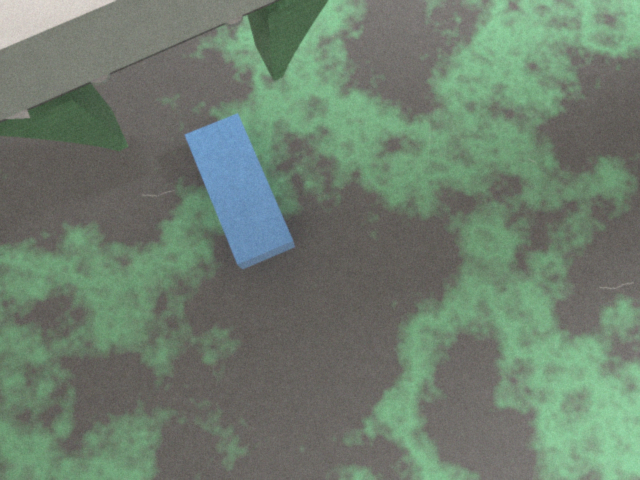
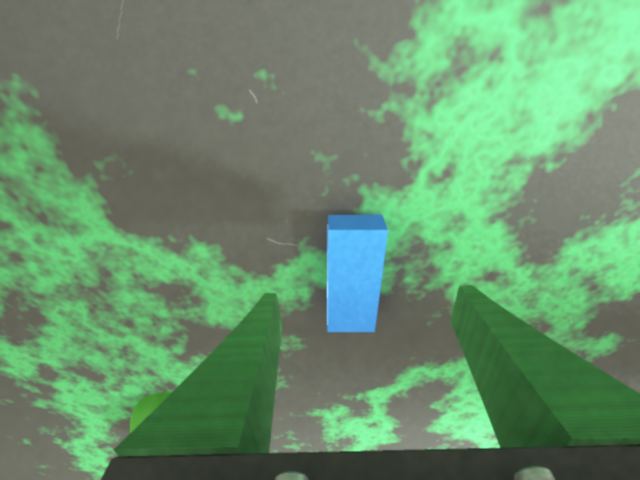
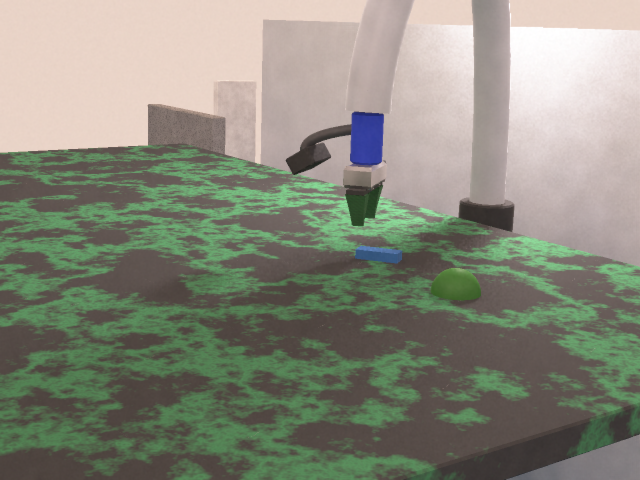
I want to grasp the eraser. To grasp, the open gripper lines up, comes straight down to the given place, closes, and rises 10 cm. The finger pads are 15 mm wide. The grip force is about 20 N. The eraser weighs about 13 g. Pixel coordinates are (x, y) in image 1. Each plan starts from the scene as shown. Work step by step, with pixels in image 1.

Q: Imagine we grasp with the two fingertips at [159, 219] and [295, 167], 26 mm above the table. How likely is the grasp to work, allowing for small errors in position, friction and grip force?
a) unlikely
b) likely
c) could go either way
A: Way in: clear.
Between the pads: nothing. They close 14 mm short of it.
Answer: a

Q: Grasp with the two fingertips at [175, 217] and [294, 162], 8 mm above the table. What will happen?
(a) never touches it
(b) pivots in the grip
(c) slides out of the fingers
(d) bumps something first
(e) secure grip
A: Way in: clear.
The fingers overlap it by 5 mm from their tips.
Width at the pads: 22 mm
Once gripped, the pads press on it head-on.
Weight: about 13 g
Center of mass: [240, 191], 1 mm horizontally from the middle of where it's gripped
The pads can hold that.
Answer: e
